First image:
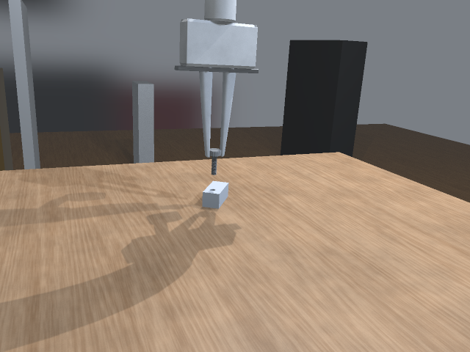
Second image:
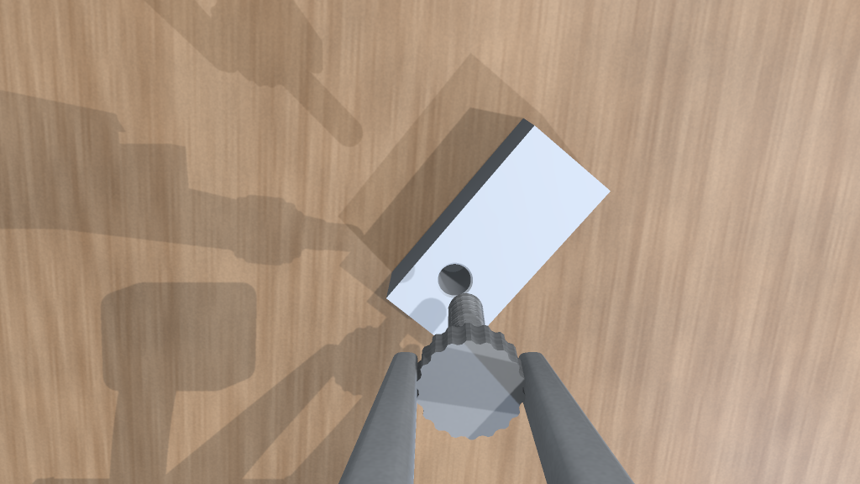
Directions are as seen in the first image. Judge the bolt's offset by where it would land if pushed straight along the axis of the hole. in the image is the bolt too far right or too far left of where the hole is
too far right
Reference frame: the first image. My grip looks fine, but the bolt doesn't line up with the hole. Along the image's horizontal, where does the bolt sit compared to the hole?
To the right of it.
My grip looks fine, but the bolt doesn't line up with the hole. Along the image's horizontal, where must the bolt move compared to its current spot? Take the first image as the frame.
To the left of it.
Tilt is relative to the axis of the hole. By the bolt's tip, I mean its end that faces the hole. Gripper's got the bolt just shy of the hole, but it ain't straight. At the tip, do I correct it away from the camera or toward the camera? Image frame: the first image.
Toward
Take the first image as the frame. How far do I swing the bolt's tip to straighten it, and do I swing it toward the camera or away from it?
2.1°, toward the camera
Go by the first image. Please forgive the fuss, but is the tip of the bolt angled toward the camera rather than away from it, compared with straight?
No
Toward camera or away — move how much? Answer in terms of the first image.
1.7 mm toward the camera.
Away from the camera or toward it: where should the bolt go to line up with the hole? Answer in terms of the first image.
Toward it
